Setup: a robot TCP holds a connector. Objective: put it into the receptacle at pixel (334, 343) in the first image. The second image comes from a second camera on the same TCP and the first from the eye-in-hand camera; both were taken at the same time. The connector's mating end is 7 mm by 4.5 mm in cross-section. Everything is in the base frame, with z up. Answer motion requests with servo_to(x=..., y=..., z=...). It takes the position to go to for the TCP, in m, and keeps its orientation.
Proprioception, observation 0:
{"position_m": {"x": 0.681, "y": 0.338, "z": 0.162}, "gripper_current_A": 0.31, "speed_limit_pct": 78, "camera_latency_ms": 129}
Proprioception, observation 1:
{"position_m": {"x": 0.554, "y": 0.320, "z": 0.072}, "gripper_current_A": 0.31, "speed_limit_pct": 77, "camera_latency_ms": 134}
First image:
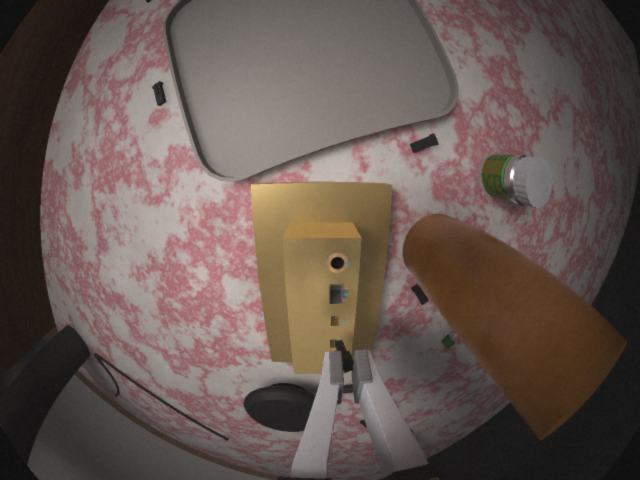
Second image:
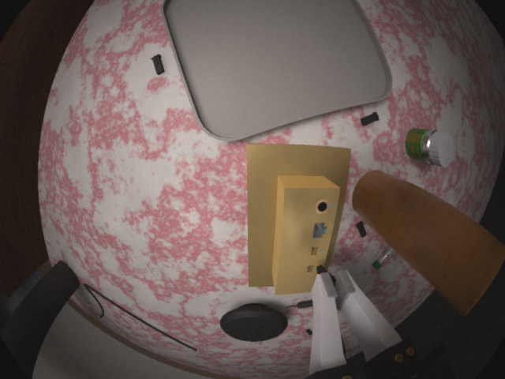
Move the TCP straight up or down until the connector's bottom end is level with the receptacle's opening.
servo_to(x=0.554, y=0.320, z=0.060)

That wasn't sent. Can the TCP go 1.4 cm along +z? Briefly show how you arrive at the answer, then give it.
Now at {"x": 0.554, "y": 0.320, "z": 0.072}
Move by {"x": 0.000, "y": 0.000, "z": 0.014}
x: 0.554 + 0.000 = 0.554
y: 0.320 + 0.000 = 0.320
z: 0.072 + 0.014 = 0.086
=> servo_to(x=0.554, y=0.320, z=0.086)
